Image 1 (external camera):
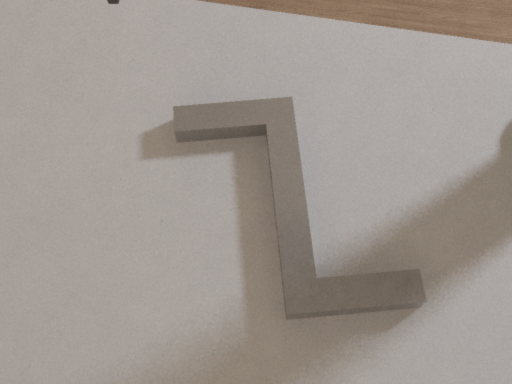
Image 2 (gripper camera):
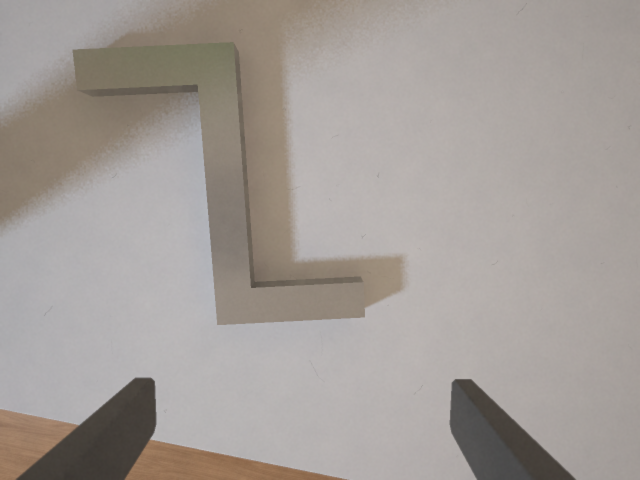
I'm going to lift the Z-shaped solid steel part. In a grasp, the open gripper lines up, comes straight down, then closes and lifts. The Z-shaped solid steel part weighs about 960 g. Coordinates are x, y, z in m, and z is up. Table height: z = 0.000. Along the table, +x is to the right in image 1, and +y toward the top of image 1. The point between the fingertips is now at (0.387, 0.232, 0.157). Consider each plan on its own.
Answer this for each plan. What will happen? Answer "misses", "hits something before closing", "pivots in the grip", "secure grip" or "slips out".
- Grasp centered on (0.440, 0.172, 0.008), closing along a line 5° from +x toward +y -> secure grip
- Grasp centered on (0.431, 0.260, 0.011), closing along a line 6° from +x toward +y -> hits something before closing
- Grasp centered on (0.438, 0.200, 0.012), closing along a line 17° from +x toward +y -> pivots in the grip
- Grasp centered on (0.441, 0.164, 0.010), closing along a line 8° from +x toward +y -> secure grip
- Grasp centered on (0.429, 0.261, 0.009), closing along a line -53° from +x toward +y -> slips out
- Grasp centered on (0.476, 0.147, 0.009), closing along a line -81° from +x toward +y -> hits something before closing
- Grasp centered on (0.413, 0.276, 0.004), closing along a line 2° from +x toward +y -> misses
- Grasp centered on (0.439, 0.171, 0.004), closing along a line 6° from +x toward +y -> secure grip
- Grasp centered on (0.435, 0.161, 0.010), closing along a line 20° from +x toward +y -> pivots in the grip
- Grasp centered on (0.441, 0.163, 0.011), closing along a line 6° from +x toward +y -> secure grip
